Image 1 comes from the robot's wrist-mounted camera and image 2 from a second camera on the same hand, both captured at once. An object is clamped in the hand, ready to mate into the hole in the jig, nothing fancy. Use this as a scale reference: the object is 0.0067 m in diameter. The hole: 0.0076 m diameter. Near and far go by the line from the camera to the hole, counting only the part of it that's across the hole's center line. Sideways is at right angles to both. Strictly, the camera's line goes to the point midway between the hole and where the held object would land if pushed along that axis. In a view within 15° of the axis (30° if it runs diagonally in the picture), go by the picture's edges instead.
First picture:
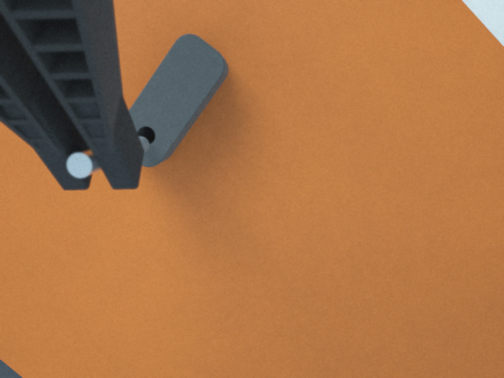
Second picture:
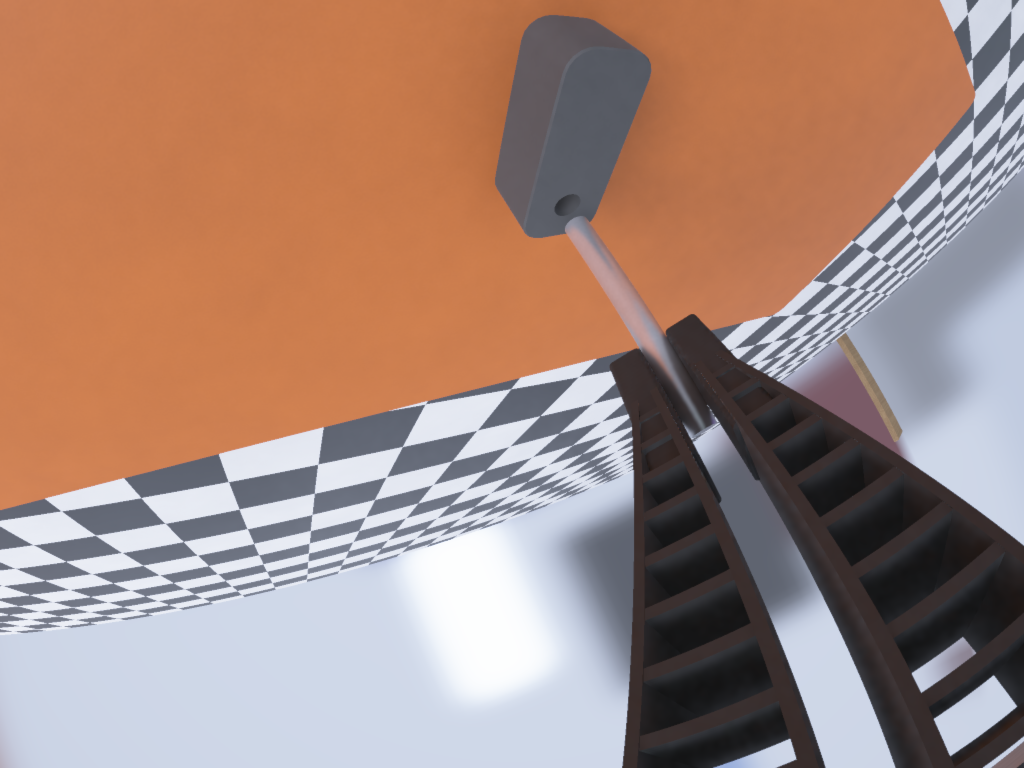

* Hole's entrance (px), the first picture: (146, 135)
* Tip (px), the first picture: (140, 144)
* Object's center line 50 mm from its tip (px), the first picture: (94, 160)
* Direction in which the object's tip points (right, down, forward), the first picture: [0.02, -0.18, 0.98]
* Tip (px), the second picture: (576, 225)
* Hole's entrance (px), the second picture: (567, 205)
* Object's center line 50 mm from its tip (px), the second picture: (680, 388)
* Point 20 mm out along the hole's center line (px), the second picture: (605, 259)
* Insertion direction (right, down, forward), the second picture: [-0.40, -0.84, 0.37]
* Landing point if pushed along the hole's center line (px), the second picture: (568, 214)
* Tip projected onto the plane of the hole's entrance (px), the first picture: (143, 143)

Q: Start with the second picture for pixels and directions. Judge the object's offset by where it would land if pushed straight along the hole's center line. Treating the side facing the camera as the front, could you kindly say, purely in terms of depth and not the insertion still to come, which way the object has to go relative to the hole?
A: Toward the front

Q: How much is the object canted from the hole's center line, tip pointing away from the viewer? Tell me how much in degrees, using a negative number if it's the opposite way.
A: 0

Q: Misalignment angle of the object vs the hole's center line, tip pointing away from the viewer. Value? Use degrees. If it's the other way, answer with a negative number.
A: 0
